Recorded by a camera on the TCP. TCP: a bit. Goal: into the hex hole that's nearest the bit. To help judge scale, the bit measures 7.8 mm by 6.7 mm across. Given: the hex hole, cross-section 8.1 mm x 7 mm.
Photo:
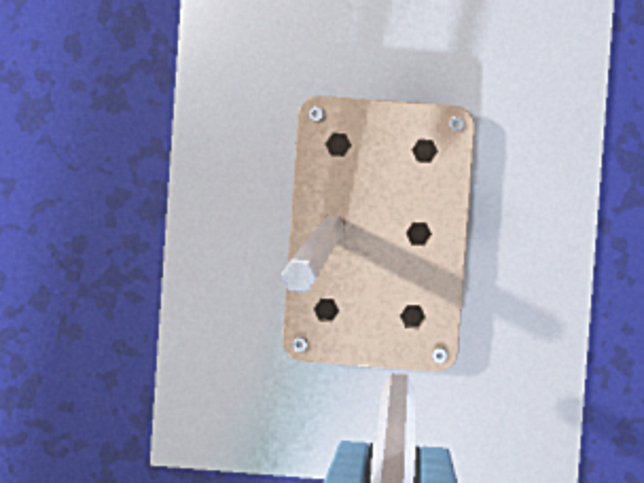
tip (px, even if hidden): [398, 387]
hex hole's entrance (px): [412, 316]
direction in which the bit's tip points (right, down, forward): [0.02, -0.01, 1.00]
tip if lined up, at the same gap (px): [412, 370]
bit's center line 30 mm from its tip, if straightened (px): [395, 454]
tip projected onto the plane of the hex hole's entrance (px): [402, 329]
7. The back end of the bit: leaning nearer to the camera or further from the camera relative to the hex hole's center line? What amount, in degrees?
0 degrees
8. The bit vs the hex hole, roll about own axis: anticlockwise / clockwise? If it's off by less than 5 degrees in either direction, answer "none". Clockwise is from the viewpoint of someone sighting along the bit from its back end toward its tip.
none
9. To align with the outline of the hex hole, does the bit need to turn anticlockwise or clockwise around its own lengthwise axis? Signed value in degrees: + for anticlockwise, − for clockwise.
-1
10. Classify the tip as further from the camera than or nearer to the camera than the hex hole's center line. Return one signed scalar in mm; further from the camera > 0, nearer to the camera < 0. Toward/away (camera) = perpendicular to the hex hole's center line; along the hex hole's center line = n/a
4.0
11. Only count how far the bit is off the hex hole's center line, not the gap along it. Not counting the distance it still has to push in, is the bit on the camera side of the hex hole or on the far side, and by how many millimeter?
On the far side, 4.0 mm.
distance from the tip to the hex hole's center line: 5.0 mm
